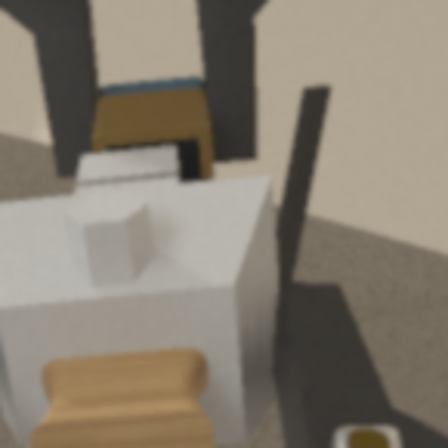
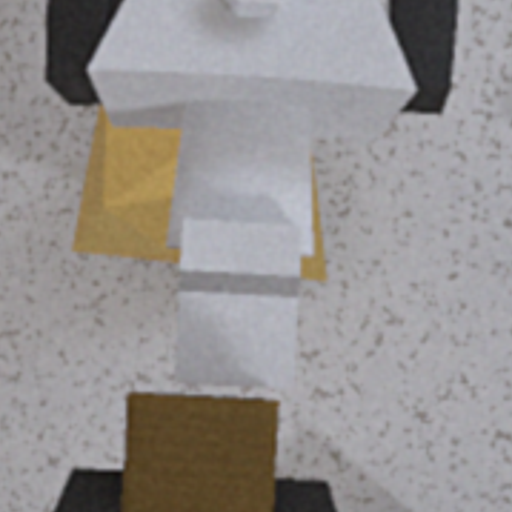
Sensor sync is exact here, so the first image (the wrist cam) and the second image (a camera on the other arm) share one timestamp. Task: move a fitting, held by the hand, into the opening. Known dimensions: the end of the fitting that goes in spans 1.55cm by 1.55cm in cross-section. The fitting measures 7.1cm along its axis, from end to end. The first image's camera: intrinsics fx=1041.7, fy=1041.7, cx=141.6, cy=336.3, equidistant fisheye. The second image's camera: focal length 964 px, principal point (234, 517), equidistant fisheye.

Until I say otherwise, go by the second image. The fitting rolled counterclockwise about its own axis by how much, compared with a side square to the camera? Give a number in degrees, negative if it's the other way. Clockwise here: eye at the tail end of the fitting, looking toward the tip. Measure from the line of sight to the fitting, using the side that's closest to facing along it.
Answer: 2
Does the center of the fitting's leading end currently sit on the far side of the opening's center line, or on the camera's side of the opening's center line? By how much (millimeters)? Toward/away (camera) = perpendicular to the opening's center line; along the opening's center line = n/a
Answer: 0.2 mm to the far side
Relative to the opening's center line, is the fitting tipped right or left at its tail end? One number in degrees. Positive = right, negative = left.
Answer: 0
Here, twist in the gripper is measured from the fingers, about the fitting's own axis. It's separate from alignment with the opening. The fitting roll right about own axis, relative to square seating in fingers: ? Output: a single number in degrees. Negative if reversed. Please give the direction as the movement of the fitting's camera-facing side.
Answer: 8
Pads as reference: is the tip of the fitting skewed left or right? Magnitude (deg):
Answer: 0°
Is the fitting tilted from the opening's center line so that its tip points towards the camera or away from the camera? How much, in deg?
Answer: 3° away
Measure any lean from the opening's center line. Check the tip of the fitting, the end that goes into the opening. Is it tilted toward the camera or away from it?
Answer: Away from it
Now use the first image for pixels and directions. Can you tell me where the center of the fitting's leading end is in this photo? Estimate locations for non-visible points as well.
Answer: (134, 192)
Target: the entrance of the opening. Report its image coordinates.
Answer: (156, 184)
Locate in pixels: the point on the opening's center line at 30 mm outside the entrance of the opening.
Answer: (157, 270)
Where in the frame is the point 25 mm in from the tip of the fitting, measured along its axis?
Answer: (130, 256)
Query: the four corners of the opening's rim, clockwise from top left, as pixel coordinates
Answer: (104, 146), (199, 137), (206, 221), (115, 230)
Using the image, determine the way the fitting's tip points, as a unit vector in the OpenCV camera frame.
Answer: [0.01, -0.51, 0.86]
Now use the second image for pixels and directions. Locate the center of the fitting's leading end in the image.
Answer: (232, 384)
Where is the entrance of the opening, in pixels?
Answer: (203, 395)
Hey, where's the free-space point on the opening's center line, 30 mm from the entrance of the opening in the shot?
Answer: (215, 182)
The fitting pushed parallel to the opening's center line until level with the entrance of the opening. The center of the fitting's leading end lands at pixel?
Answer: (231, 397)
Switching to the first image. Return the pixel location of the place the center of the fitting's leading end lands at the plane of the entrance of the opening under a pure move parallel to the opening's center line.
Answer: (134, 187)
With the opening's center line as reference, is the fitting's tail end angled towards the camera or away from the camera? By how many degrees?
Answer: 3° towards
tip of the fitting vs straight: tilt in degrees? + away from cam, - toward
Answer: +3°
